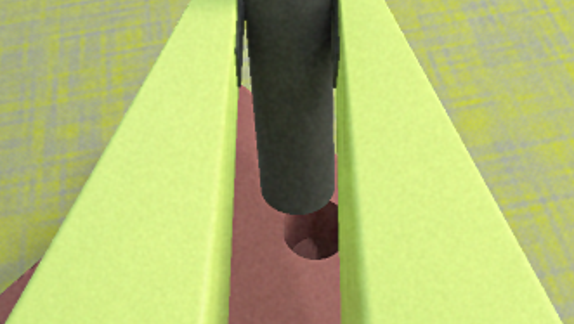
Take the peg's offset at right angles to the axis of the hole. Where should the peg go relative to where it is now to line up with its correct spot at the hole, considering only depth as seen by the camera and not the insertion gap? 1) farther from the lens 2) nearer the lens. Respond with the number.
1

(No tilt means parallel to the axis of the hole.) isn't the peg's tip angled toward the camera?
yes

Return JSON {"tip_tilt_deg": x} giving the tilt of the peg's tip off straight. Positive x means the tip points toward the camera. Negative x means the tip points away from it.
{"tip_tilt_deg": 13}

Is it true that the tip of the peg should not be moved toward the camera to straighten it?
Yes

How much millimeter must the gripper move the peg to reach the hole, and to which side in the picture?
3.0 mm to the right
